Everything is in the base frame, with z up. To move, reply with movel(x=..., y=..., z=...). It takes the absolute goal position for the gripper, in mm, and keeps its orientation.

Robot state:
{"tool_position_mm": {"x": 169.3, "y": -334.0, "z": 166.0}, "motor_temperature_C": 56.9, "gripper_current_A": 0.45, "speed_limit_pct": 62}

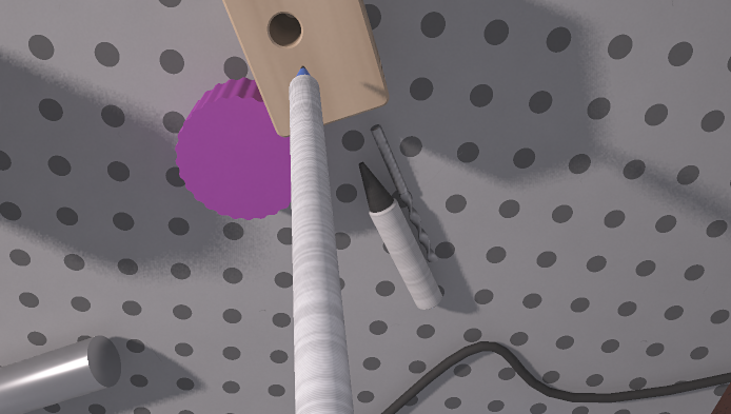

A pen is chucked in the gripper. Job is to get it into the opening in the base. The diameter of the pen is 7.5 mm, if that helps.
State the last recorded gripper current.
0.45 A

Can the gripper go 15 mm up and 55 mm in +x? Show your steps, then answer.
Now at {"x": 169.3, "y": -334.0, "z": 166.0}
Move by {"x": 55.0, "y": 0.0, "z": 15.0}
x: 169.3 + 55.0 = 224.3
y: -334.0 + 0.0 = -334.0
z: 166.0 + 15.0 = 181.0
Answer: movel(x=224.3, y=-334.0, z=181.0)
